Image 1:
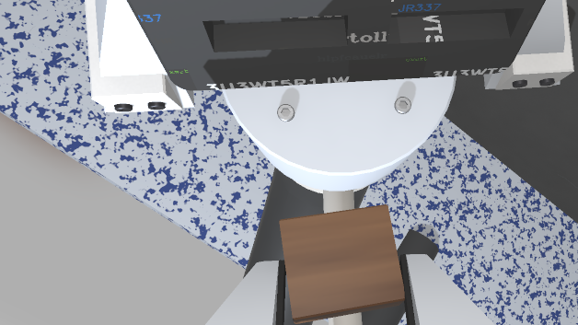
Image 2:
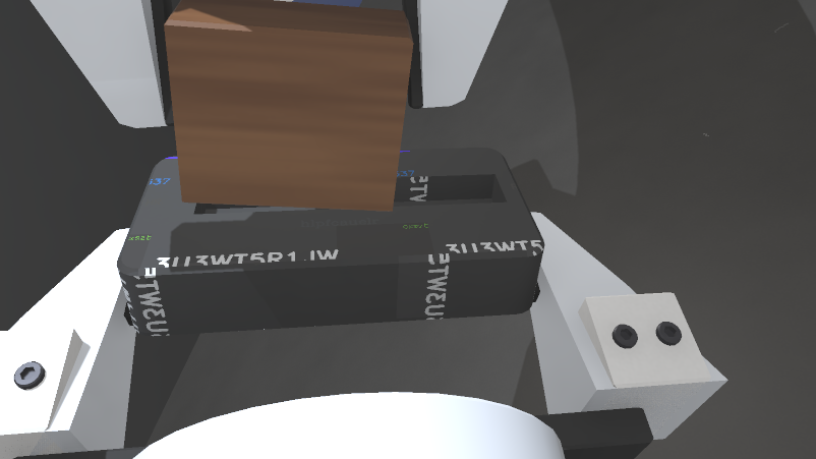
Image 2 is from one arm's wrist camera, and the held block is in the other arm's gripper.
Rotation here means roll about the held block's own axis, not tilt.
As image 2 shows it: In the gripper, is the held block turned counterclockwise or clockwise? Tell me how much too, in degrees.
Clockwise, 3°
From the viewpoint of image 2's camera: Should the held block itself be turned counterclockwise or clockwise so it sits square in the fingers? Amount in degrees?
Counterclockwise, 3°
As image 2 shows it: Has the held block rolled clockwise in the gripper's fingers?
Yes
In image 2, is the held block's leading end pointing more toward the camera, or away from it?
Away
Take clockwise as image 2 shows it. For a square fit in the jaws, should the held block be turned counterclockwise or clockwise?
Counterclockwise
